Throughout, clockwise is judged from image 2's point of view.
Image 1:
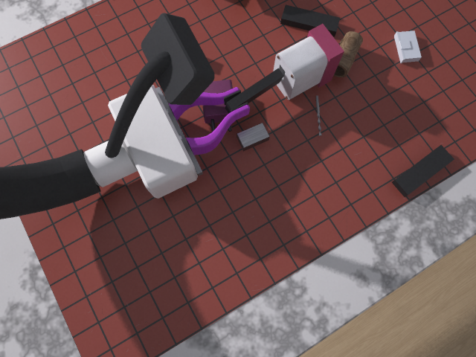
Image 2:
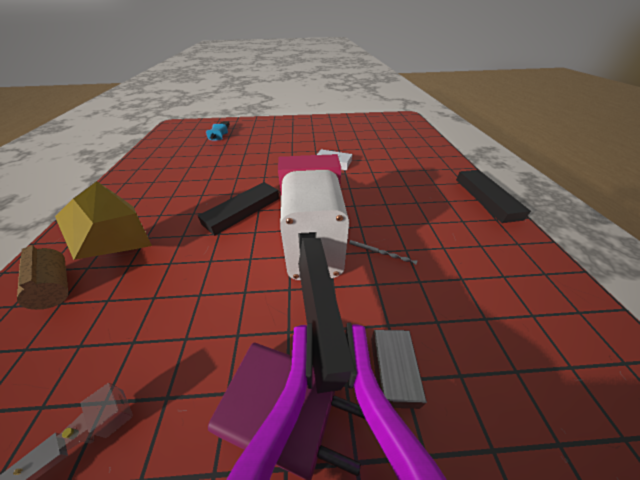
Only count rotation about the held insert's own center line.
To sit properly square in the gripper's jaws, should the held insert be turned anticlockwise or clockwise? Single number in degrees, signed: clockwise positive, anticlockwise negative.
-11
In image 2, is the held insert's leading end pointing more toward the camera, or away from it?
away
